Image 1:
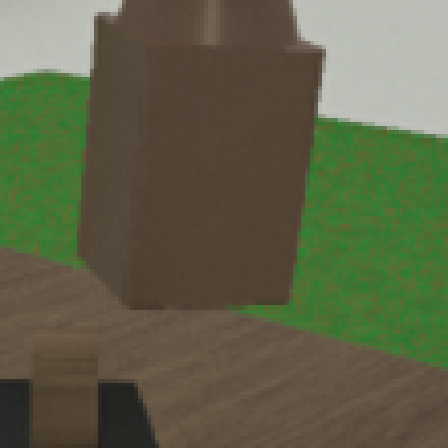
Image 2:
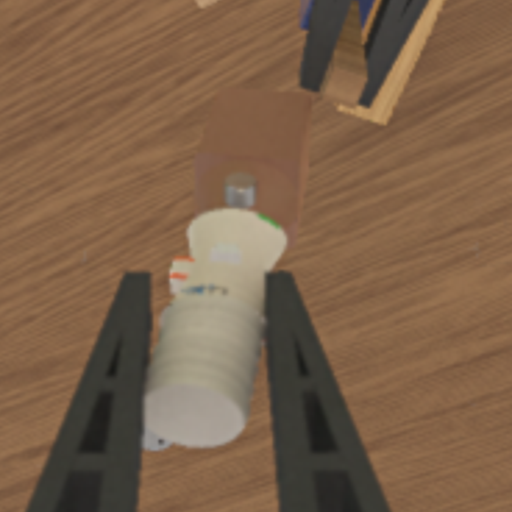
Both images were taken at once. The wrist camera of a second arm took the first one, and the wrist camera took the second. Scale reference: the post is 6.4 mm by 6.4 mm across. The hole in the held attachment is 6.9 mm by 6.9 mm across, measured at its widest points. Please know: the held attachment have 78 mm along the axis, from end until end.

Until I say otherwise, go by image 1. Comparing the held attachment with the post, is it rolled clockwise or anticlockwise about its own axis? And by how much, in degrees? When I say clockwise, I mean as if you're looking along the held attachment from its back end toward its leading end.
anticlockwise, 17°
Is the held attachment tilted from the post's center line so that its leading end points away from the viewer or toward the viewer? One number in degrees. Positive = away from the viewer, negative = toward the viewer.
-5
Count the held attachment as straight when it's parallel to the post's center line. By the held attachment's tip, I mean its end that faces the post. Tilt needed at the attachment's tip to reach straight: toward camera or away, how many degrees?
Away, 5°
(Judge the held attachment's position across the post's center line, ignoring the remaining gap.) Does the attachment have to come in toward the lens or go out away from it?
in
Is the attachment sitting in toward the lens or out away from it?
out
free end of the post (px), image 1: (65, 341)
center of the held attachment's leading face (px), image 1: (180, 279)
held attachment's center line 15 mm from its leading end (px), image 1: (196, 133)
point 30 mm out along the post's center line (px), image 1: (67, 22)
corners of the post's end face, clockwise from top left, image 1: (32, 326), (99, 327), (98, 356), (29, 355)
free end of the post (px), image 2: (344, 88)
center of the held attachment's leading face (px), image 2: (263, 132)
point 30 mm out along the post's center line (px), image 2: (349, 162)
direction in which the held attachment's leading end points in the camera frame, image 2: [0.16, -0.62, 0.77]
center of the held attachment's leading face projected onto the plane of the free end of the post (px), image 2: (263, 129)
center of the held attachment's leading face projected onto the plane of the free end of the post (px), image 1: (179, 291)
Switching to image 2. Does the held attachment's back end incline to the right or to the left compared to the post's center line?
left
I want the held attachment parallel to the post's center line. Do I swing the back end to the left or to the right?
right
